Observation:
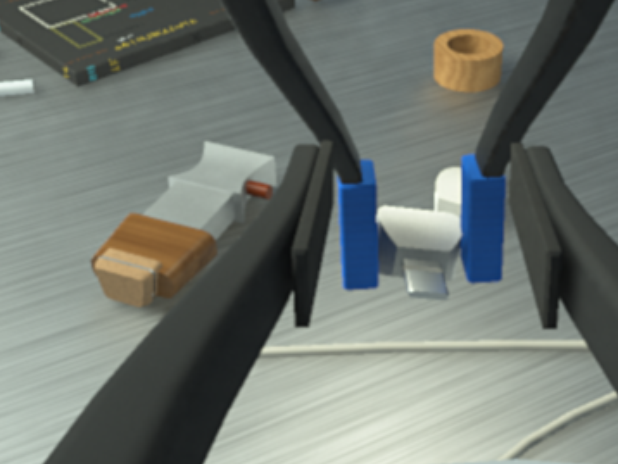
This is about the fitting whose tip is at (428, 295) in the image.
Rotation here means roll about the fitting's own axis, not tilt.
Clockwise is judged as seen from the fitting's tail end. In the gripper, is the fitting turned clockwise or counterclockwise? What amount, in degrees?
10° counterclockwise

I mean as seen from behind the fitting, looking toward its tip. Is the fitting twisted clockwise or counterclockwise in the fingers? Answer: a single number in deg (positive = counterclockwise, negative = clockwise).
10
